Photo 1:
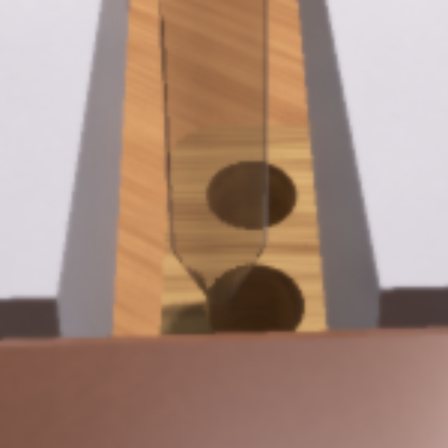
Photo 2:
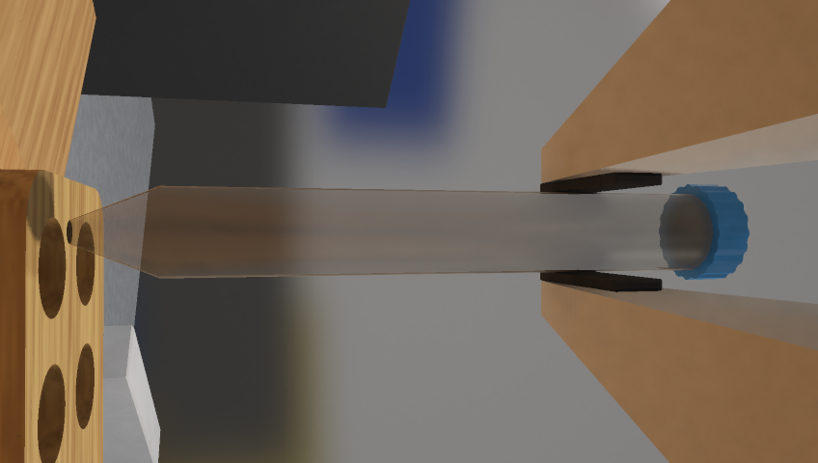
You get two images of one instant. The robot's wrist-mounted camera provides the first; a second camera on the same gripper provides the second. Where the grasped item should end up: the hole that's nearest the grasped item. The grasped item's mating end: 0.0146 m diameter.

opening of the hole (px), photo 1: (254, 304)
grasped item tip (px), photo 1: (219, 295)
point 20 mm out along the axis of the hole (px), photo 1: (254, 212)
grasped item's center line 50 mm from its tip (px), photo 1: (214, 42)
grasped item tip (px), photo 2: (69, 232)
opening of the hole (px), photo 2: (53, 268)
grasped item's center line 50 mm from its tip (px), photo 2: (389, 232)
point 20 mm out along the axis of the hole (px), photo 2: (191, 266)
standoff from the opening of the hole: 2.3 mm
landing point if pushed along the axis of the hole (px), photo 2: (53, 232)
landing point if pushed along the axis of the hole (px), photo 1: (219, 305)
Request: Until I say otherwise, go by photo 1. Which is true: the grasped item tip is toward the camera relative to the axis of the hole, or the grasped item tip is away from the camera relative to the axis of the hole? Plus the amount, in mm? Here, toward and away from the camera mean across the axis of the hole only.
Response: toward, 0.1 mm
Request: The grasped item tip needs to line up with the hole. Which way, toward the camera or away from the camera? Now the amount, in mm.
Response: away, 0.1 mm
